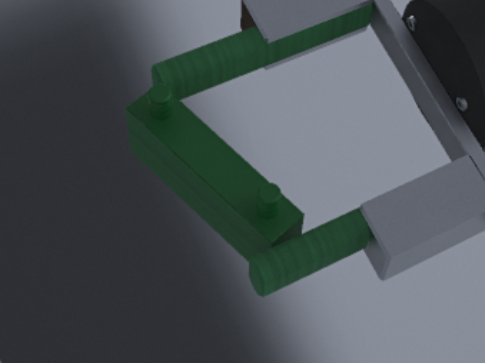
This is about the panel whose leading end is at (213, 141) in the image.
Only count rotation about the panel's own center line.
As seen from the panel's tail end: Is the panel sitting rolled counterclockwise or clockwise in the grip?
Clockwise

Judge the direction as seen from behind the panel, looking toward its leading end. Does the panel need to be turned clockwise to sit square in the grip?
No

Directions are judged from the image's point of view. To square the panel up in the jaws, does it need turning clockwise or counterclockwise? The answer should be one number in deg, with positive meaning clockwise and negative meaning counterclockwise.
+18.4

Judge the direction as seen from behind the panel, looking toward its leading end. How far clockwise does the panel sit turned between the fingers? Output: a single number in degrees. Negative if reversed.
+18.4
